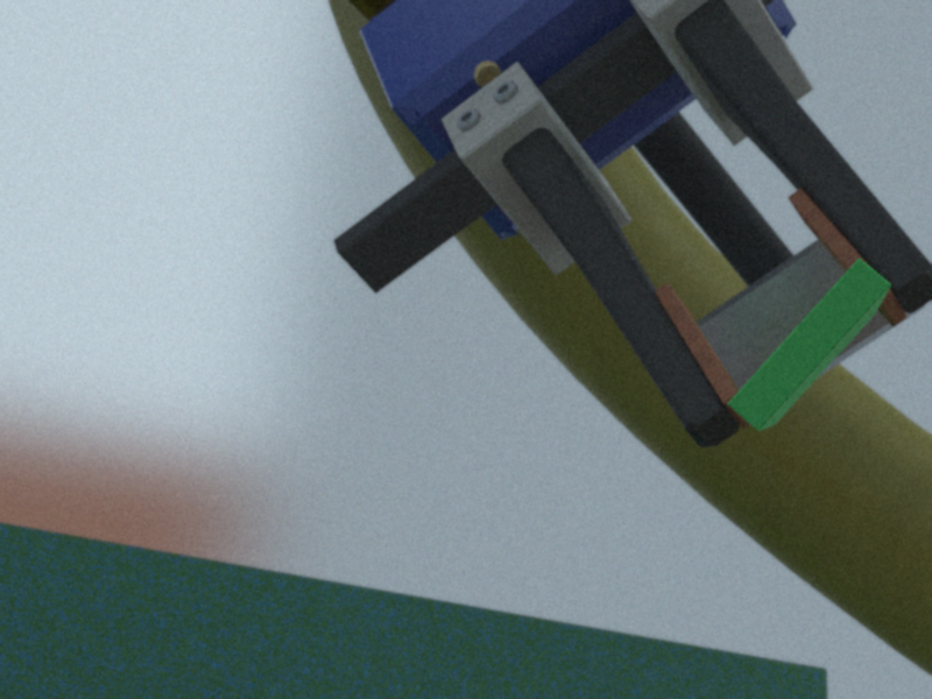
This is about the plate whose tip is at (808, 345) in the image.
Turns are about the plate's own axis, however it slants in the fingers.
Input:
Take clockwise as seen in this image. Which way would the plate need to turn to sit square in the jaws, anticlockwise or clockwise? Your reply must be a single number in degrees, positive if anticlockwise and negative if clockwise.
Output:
-14

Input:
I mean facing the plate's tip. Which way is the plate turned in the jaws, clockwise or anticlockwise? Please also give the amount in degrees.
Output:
14 deg anticlockwise

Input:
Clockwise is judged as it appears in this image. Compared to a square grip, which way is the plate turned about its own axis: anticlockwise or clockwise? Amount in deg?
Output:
14 deg anticlockwise

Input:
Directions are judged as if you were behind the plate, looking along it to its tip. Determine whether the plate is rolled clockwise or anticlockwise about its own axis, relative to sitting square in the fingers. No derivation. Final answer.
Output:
clockwise
